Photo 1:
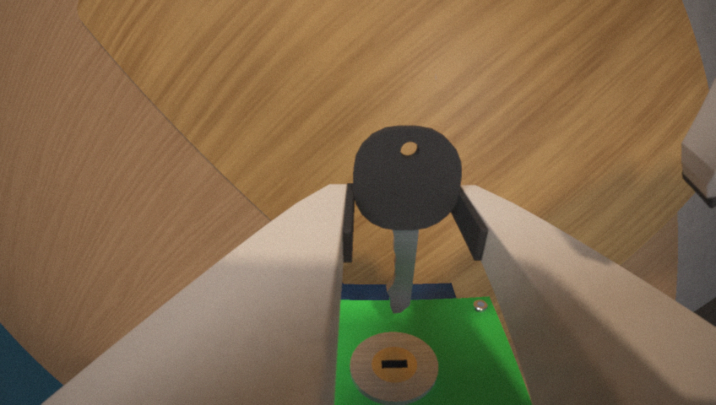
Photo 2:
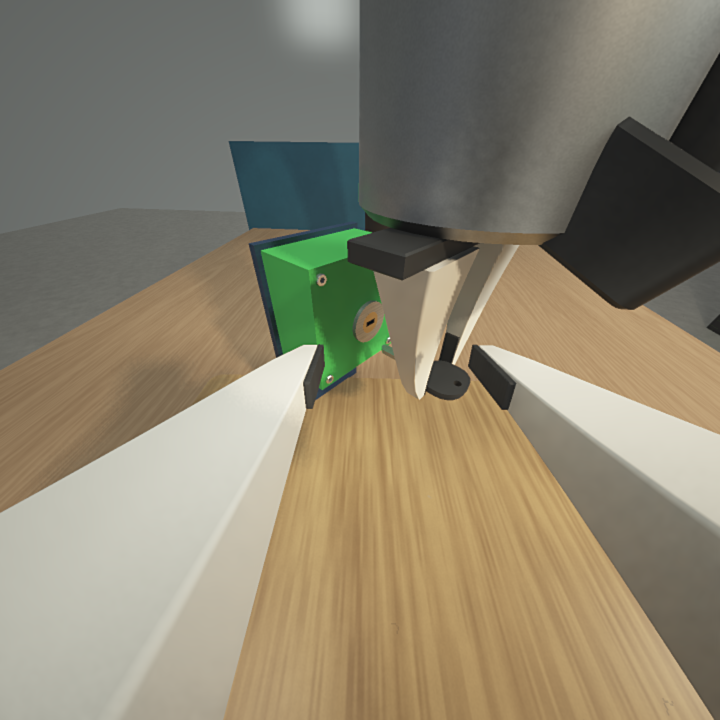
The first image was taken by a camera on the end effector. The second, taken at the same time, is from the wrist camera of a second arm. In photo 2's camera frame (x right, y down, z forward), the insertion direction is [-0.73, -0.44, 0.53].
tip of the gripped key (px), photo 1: (396, 310)
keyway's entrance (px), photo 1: (394, 364)
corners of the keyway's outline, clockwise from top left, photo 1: (381, 360), (407, 359), (408, 367), (381, 368)
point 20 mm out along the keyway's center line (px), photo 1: (400, 317)
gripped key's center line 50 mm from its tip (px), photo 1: (409, 137)
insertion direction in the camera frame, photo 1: [0.00, 0.90, 0.44]
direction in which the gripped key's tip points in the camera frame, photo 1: [0.00, 0.90, 0.44]
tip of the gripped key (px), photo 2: (382, 346)
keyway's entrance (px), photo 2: (370, 322)
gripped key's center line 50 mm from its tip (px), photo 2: (461, 388)
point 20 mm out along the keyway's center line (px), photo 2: (398, 335)
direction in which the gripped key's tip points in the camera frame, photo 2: [-0.73, -0.44, 0.53]
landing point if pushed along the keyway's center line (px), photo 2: (369, 339)
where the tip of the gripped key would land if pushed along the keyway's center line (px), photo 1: (393, 333)

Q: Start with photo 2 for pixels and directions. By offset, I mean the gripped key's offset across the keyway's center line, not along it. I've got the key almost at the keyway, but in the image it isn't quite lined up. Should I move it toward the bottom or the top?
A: top

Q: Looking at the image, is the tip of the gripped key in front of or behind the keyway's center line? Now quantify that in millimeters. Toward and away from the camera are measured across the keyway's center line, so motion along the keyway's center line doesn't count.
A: behind, 7.2 mm

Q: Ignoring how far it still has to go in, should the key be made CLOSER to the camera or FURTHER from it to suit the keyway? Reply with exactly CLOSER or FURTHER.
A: CLOSER
